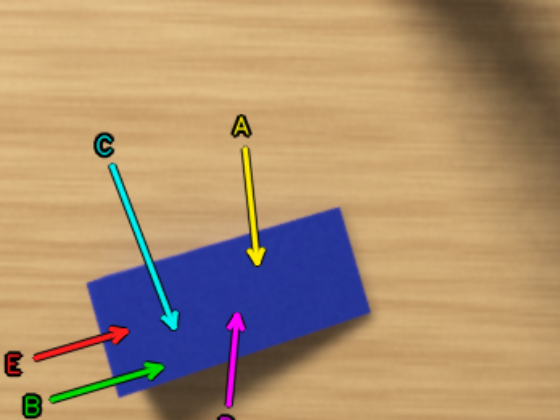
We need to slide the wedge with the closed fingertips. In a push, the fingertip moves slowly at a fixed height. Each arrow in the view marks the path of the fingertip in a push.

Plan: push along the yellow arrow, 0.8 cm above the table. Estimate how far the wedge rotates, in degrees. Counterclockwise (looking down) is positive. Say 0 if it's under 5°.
-23
